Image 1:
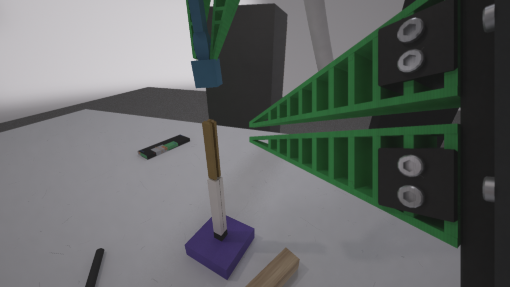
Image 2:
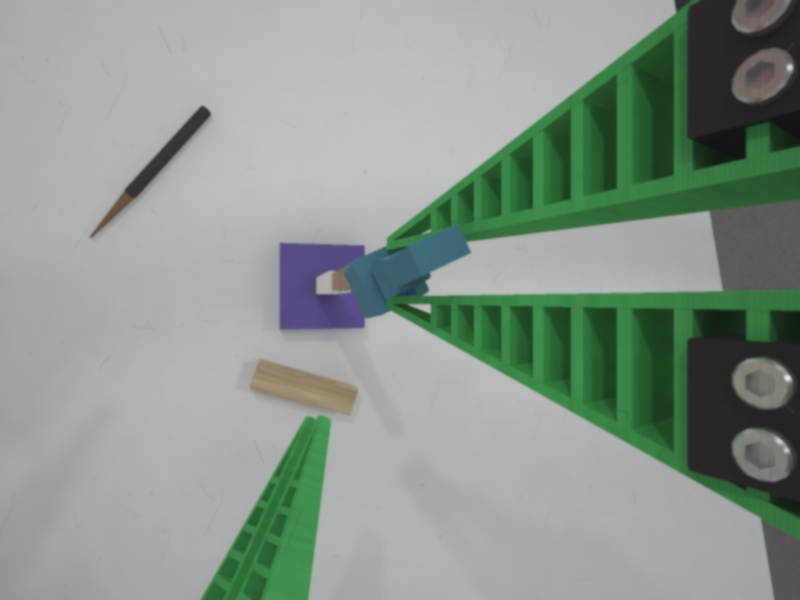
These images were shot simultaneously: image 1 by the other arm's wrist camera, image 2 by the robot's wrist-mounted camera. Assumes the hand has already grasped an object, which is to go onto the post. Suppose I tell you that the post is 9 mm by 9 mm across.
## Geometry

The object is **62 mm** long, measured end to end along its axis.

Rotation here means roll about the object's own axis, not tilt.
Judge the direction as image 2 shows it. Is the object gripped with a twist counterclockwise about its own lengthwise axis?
Yes
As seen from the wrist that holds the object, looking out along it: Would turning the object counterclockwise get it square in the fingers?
No
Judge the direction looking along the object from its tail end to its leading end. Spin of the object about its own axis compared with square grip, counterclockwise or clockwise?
Counterclockwise
